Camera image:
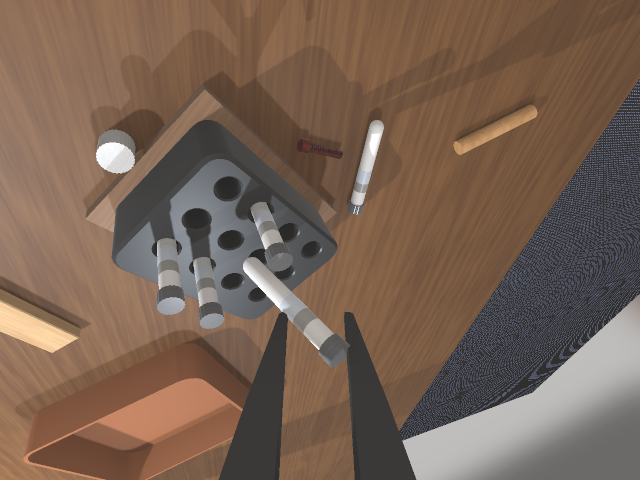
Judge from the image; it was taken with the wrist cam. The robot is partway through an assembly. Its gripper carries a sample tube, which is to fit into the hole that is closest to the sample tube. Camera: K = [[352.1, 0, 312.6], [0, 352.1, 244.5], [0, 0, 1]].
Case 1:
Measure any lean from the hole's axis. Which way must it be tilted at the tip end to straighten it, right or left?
right
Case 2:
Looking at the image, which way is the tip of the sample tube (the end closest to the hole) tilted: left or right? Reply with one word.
left
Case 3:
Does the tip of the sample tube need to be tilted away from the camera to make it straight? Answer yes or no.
yes
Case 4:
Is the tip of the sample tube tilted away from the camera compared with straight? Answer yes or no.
no
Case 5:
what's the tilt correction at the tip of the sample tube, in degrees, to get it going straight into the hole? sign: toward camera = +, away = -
-2°
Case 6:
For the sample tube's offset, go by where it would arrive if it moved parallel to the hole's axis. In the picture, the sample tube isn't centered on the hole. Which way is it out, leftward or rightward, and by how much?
Rightward, 4.6 mm
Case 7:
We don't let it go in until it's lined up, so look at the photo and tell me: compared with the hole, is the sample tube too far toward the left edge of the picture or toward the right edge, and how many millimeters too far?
Toward the right edge, 4.6 mm
